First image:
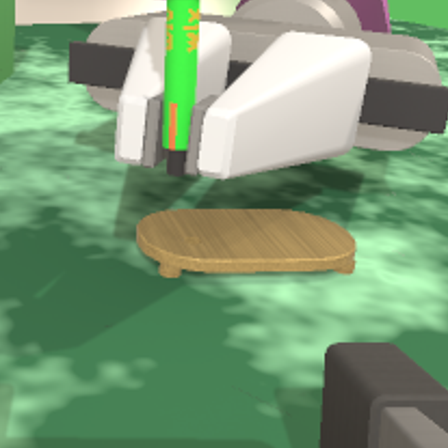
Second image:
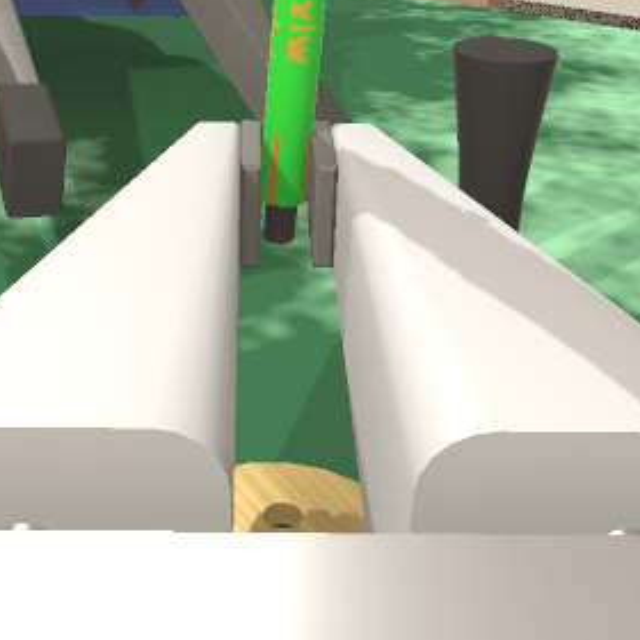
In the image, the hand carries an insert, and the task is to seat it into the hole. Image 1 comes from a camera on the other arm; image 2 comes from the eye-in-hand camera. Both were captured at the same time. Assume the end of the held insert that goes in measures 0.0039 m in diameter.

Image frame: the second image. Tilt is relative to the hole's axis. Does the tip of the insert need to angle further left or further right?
Further right
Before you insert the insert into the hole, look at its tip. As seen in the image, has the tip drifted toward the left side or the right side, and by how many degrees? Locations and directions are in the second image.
The left side, 3 degrees
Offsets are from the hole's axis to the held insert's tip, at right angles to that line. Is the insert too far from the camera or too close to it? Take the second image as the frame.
Too far from the camera, by 24.1 mm.
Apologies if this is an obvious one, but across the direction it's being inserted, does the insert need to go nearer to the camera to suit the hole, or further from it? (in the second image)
nearer
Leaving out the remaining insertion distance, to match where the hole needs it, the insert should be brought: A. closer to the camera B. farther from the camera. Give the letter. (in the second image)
A
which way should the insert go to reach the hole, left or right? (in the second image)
right
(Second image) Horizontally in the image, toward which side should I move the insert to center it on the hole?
The right.
